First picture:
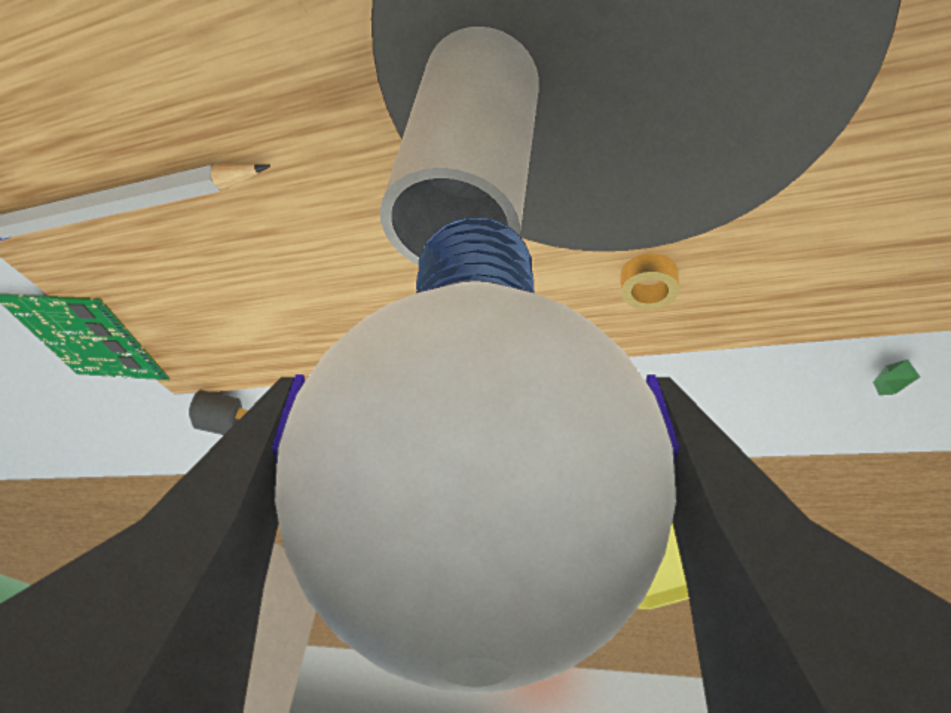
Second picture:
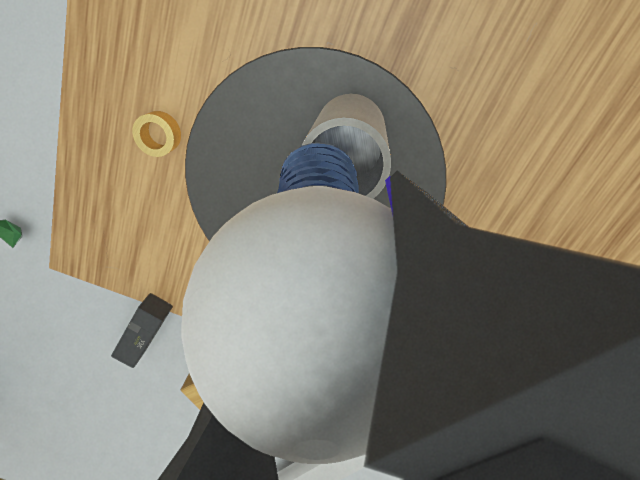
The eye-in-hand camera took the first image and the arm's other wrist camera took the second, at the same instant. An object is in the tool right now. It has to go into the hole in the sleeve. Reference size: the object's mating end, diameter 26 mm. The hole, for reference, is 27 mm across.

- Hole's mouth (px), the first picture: [449, 226]
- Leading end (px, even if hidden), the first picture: [475, 264]
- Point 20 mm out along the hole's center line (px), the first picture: [434, 292]
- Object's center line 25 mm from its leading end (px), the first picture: [475, 333]
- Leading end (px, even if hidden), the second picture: [318, 175]
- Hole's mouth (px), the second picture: [343, 165]
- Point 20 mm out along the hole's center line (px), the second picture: [340, 184]
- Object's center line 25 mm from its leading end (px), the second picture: [318, 221]
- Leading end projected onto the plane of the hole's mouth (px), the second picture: [320, 169]
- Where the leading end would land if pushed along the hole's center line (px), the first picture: [478, 245]

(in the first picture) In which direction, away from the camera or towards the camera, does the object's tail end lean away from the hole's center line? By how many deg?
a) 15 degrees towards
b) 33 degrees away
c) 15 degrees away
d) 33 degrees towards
a

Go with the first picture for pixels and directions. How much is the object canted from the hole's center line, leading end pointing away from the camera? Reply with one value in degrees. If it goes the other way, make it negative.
15

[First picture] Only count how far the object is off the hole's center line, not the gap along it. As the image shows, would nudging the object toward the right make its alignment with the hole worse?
Yes

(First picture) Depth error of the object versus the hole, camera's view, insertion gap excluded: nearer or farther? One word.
farther

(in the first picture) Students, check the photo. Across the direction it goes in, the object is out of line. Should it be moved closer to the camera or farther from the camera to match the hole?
Closer

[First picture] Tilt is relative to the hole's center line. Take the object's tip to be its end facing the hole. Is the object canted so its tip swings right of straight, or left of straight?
Left
